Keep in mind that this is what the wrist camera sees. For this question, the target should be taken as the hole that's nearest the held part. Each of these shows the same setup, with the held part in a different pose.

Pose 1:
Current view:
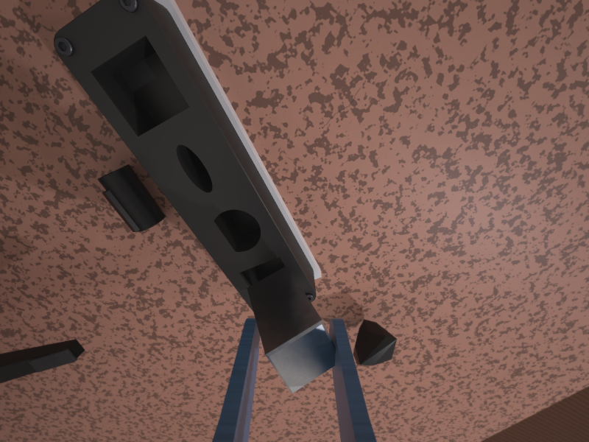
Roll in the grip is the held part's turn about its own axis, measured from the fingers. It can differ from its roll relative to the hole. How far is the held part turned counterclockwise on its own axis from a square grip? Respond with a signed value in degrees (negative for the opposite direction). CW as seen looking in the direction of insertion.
24

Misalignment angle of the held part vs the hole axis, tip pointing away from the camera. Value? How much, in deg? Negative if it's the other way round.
12

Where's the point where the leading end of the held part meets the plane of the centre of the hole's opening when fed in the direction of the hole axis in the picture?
(277, 279)

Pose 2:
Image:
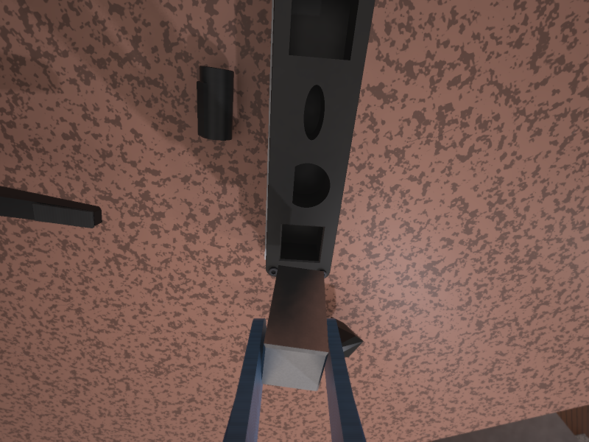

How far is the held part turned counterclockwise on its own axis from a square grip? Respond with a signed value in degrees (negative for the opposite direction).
-7

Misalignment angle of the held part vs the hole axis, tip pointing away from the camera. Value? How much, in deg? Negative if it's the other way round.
-1

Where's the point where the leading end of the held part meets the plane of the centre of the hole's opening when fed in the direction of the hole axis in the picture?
(297, 258)

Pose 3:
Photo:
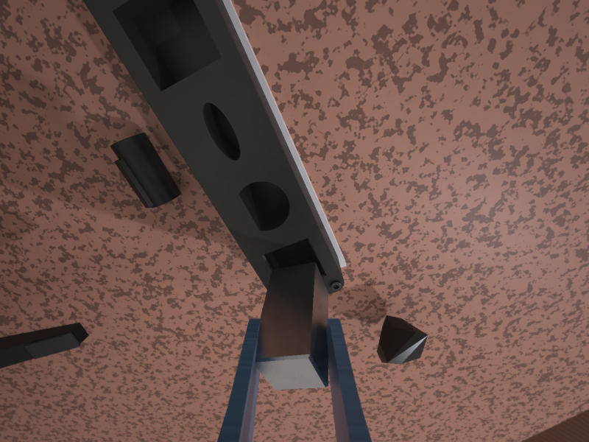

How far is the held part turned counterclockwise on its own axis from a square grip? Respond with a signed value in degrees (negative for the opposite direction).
20

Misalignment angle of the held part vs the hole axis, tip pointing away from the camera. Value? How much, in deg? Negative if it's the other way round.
-8

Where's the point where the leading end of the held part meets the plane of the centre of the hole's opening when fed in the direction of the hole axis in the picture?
(300, 277)

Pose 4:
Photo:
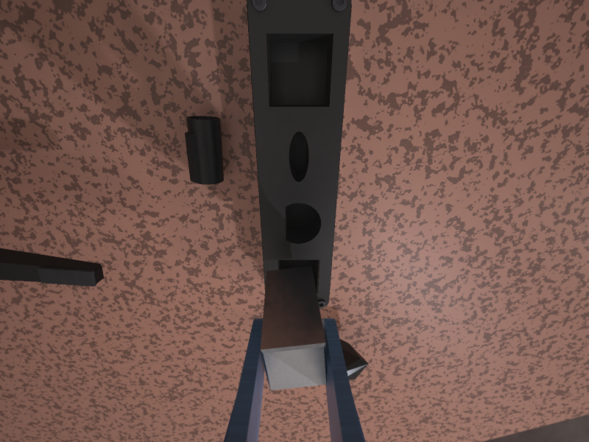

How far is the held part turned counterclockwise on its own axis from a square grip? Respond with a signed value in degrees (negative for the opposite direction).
6

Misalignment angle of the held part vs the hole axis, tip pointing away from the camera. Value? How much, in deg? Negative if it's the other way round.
0

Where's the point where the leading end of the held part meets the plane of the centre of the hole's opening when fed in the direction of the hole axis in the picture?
(291, 265)

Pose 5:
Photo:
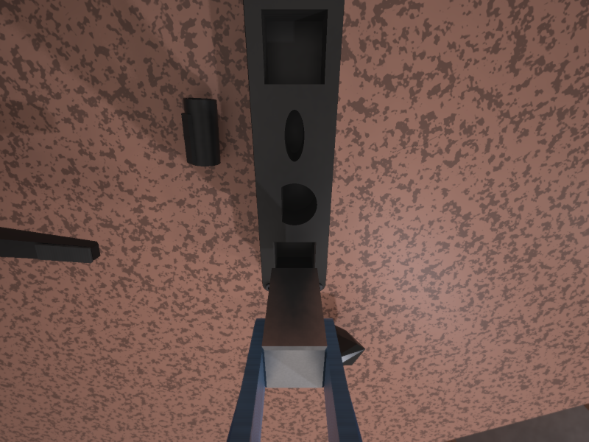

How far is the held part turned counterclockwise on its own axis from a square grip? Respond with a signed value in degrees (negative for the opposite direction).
0

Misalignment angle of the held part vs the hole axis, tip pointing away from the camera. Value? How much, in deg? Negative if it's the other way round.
0

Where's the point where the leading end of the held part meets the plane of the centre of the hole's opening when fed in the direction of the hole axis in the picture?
(294, 259)
